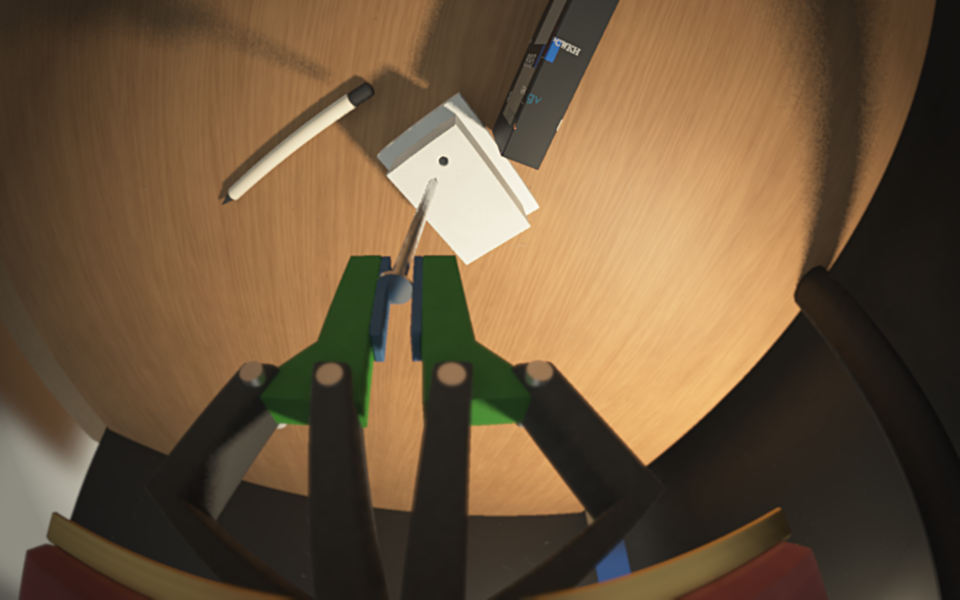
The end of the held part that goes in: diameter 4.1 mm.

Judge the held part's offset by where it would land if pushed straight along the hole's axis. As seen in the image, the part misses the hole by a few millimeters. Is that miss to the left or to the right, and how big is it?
To the left, 2.1 mm
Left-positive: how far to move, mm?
-2.1 mm
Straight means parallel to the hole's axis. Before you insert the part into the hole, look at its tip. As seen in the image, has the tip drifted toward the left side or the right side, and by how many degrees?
The right side, 4 degrees
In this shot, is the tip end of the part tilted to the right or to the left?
It's tilted to the right.
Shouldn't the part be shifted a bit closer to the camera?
Yes
